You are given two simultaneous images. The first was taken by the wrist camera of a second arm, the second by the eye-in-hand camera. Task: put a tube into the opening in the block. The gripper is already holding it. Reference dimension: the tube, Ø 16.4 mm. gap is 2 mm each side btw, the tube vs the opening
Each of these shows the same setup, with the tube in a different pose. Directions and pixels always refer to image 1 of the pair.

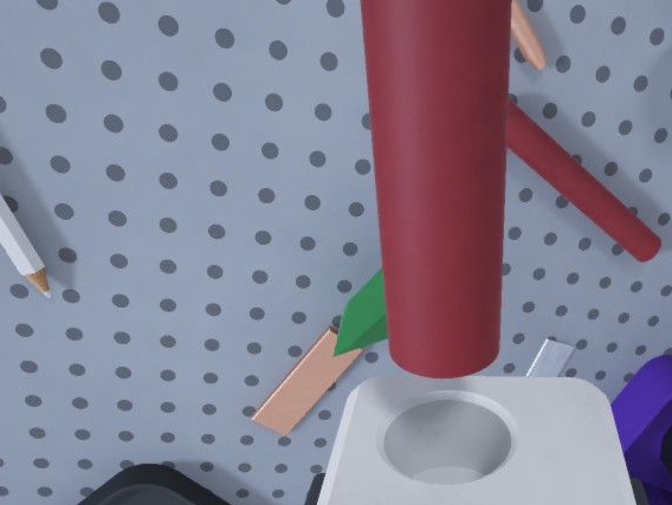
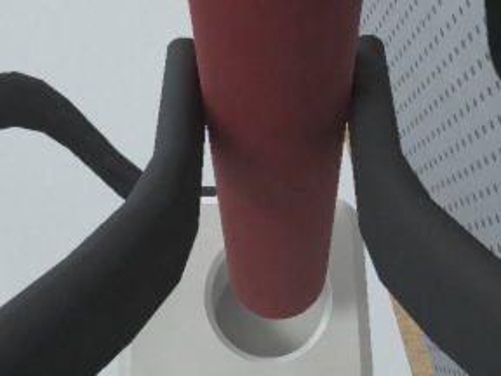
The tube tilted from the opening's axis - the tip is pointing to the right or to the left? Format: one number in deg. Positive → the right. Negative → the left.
0
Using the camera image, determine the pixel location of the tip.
(444, 346)

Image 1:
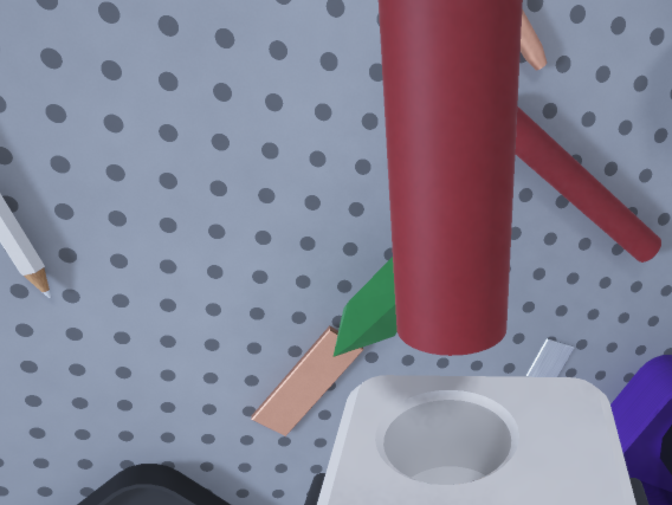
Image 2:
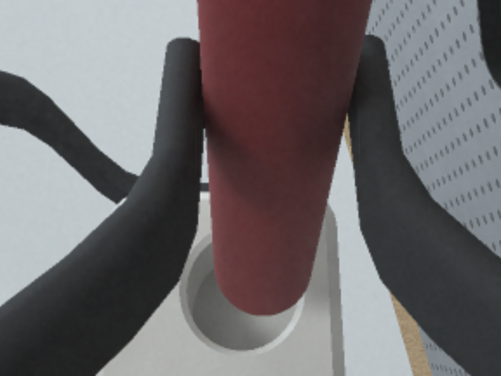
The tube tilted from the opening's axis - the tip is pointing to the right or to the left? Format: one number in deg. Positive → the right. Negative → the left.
-1
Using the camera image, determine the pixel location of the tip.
(452, 327)
